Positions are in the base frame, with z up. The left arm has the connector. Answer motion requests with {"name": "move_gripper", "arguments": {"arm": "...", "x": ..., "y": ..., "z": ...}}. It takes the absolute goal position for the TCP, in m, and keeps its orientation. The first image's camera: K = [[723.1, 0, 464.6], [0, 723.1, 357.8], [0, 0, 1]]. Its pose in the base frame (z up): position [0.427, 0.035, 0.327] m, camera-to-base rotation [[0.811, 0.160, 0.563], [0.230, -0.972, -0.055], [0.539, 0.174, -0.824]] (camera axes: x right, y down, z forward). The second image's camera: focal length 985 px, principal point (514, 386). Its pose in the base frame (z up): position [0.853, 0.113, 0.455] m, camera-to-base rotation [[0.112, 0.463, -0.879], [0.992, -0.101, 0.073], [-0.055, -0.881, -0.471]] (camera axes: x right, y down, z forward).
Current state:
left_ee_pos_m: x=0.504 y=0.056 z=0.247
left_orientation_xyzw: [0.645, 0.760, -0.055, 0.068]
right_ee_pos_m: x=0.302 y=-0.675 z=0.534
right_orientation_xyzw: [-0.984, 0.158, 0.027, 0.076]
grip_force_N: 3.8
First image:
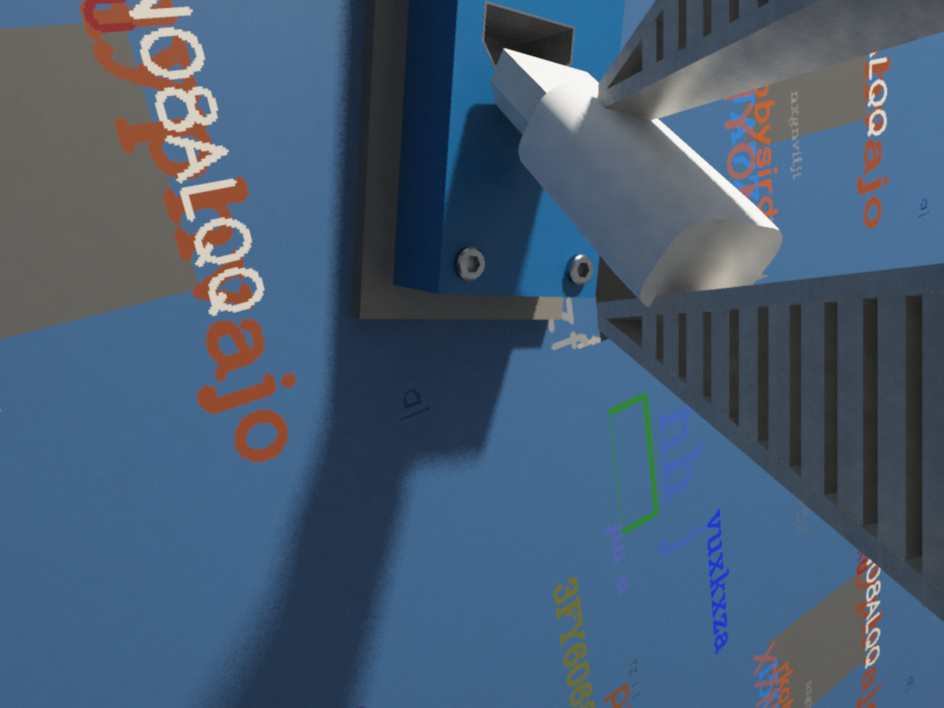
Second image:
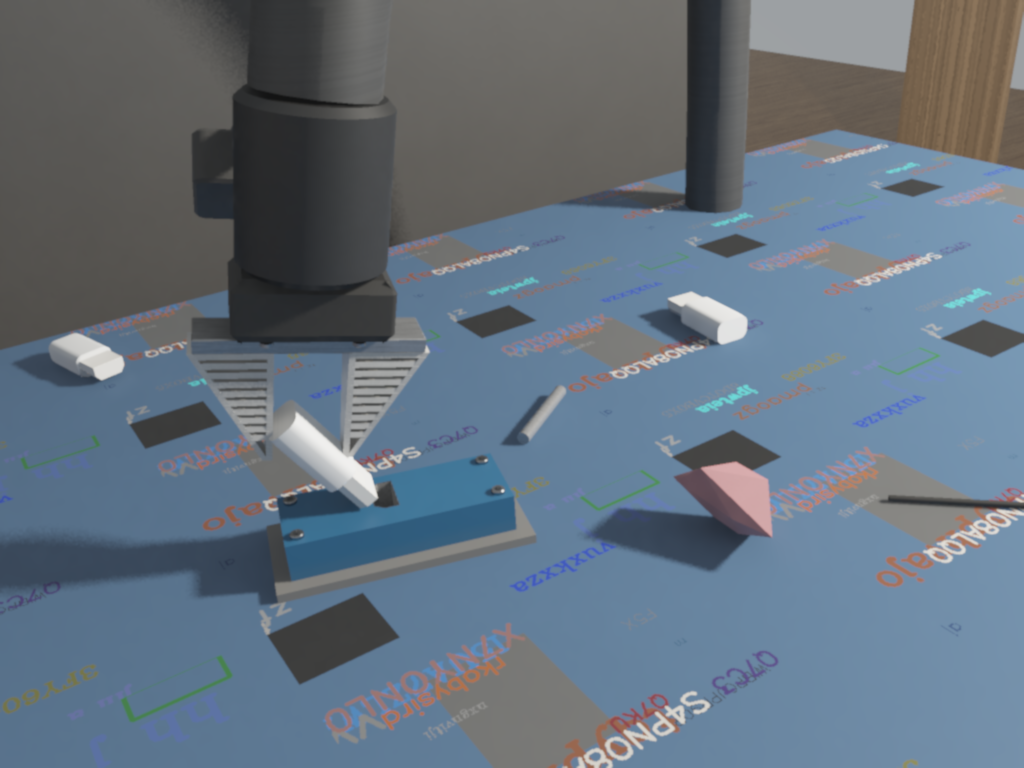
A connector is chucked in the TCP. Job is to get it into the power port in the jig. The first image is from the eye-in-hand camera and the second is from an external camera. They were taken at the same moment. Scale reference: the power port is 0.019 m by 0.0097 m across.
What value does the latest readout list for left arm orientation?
[0.645, 0.760, -0.055, 0.068]
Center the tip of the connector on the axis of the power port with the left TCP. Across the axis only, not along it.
{"name": "move_gripper", "arguments": {"arm": "left", "x": 0.503, "y": 0.063, "z": 0.247}}
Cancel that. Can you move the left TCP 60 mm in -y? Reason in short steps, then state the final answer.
Now at x=0.504 y=0.056 z=0.247
Move by x=0.000 y=-0.060 z=0.000
x: 0.504 + 0.000 = 0.504
y: 0.056 - 0.060 = -0.004
z: 0.247 + 0.000 = 0.247
Answer: {"name": "move_gripper", "arguments": {"arm": "left", "x": 0.504, "y": -0.004, "z": 0.247}}
